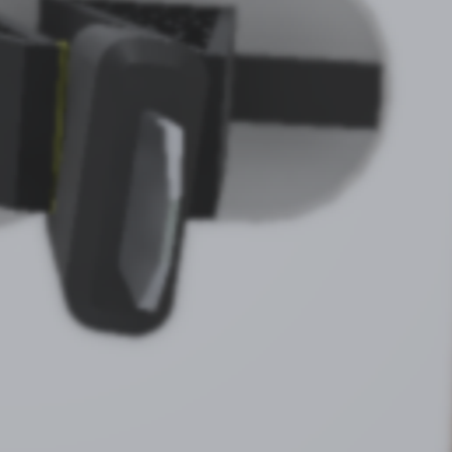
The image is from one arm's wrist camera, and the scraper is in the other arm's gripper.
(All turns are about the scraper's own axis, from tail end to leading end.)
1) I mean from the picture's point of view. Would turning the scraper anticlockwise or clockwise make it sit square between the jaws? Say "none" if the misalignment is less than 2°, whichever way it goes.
Anticlockwise

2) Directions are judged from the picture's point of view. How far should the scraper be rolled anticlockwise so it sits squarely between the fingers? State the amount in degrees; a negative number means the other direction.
5
